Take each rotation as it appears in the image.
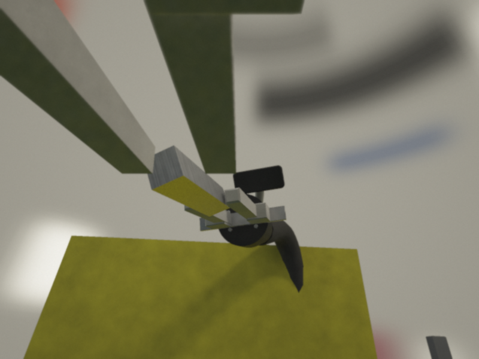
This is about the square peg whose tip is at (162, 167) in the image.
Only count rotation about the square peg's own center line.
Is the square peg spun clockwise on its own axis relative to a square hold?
No
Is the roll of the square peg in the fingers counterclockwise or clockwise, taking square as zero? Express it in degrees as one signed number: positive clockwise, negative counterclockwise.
-15
